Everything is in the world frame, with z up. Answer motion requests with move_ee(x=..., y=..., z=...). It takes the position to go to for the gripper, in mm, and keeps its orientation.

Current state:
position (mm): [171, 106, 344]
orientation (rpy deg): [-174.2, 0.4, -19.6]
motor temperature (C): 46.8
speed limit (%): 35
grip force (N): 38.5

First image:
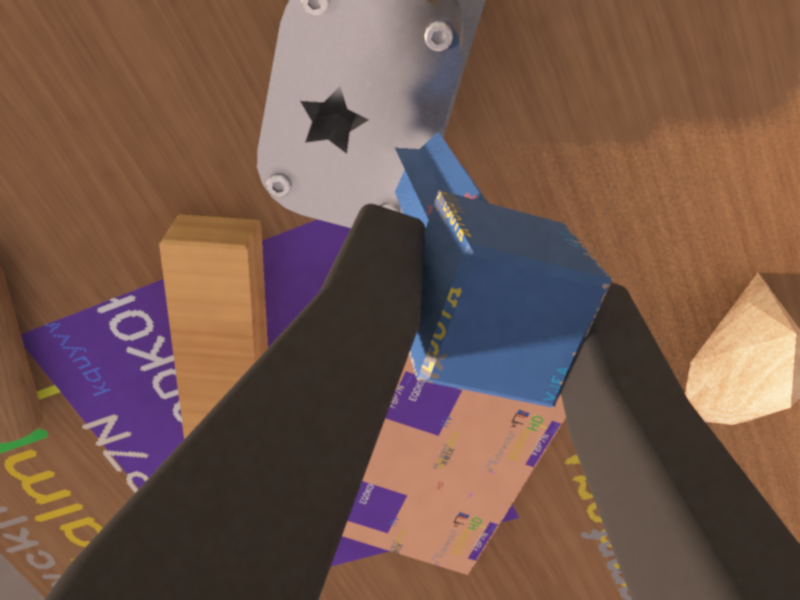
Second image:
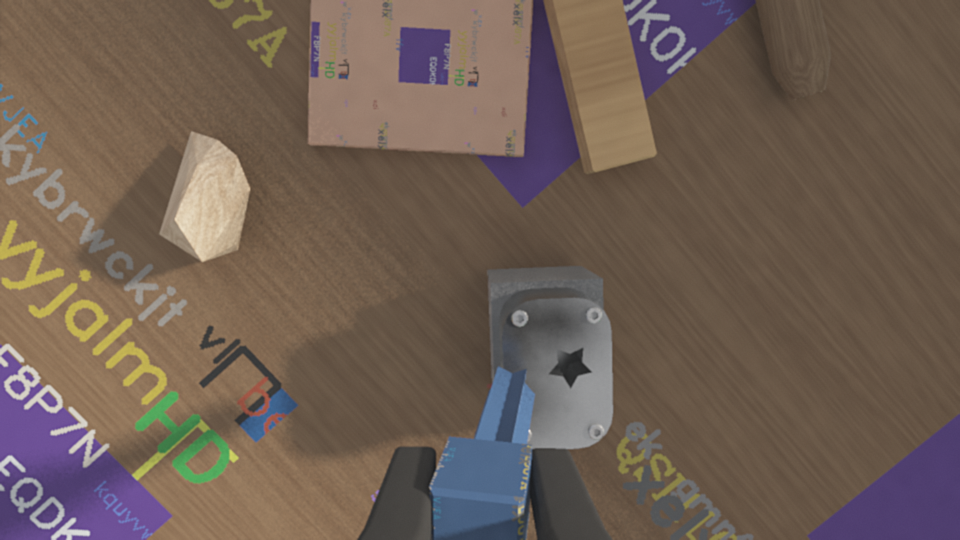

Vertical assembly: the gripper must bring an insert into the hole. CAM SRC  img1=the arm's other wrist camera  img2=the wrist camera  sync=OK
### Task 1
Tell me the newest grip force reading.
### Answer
38.5 N
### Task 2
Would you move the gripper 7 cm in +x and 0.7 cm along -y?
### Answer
move_ee(x=241, y=99, z=344)
